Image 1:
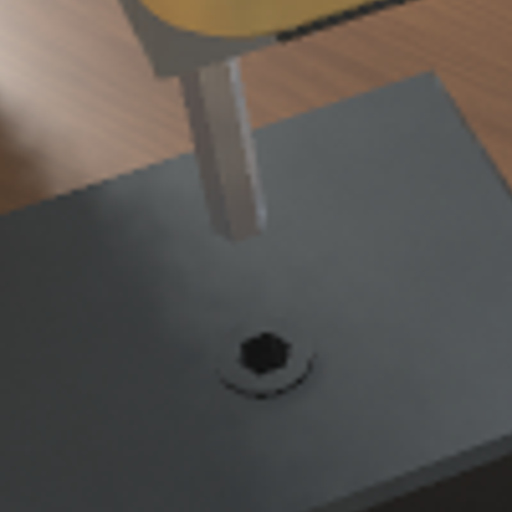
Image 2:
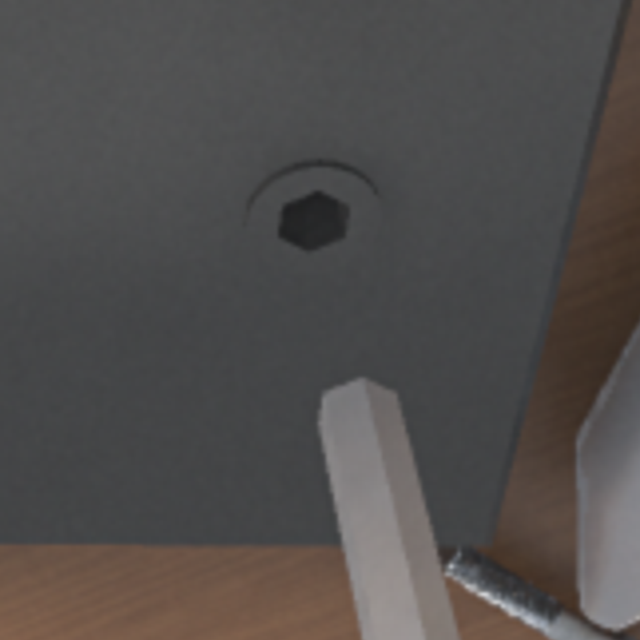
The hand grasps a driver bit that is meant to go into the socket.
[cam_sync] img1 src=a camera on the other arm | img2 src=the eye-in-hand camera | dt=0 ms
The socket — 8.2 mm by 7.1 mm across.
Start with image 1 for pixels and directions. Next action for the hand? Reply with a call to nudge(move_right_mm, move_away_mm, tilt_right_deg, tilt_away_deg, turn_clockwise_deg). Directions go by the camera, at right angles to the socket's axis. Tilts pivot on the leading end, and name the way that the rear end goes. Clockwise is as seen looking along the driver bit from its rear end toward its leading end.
nudge(0.0, 0.0, 1, 0, 0)
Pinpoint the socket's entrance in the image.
(264, 353)
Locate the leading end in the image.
(239, 224)
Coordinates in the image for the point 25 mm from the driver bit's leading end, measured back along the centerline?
(212, 87)
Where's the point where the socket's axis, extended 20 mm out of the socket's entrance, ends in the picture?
(246, 260)
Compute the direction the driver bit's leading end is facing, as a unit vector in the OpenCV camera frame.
[0.11, 0.72, 0.69]
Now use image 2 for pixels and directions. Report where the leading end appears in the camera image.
(356, 404)
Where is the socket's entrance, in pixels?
(313, 221)
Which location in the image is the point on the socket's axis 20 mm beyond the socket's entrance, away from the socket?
(344, 351)
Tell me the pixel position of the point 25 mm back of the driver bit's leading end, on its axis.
(406, 623)
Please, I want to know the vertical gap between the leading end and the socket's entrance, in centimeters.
2.73 cm
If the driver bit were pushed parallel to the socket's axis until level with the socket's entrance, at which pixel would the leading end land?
(313, 221)
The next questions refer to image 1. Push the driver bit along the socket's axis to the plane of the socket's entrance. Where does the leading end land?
(264, 353)
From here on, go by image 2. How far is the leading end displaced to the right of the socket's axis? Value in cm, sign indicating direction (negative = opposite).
0.00
